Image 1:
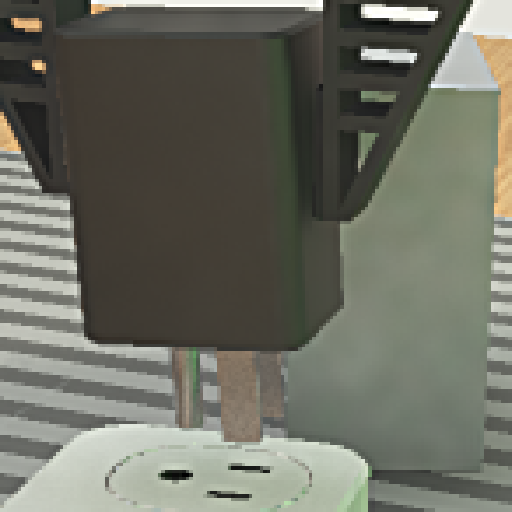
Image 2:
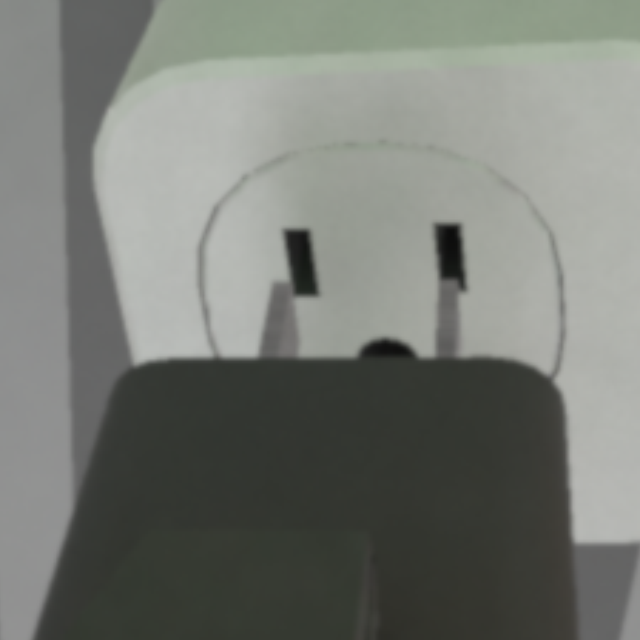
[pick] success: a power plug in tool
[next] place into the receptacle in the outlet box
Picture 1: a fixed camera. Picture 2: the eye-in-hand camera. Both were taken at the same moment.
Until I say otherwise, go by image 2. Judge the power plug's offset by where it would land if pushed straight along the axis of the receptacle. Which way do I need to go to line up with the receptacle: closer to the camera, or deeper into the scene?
Deeper into the scene.
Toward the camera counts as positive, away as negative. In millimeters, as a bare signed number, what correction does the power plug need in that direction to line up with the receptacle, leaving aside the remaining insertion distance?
-3
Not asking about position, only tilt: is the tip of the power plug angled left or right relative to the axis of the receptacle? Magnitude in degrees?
0.6° left
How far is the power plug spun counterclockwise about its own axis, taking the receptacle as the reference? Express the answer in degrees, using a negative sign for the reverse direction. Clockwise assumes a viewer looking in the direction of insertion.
-1.7
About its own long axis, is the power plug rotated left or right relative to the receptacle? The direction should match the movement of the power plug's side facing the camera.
right
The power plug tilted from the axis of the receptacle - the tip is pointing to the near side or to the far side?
near side
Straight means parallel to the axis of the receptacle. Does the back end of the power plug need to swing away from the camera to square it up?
No
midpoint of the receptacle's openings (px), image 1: (209, 478)
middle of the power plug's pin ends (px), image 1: (225, 428)
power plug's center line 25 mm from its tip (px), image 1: (213, 279)
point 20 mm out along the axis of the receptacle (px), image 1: (208, 364)
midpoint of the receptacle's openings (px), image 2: (381, 309)
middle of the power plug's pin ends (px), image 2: (373, 357)
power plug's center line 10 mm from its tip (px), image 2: (362, 457)
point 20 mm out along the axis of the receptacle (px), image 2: (360, 485)
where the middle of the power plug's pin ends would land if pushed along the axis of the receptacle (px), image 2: (382, 282)
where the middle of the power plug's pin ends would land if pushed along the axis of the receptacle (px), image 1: (225, 481)
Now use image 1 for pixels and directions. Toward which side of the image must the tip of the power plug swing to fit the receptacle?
Left
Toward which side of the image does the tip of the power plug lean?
Right
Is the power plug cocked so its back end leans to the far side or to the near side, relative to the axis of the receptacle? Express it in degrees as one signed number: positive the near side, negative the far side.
-1.2
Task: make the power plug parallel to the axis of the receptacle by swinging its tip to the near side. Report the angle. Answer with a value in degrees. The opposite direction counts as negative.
-1.2
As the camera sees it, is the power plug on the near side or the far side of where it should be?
the near side
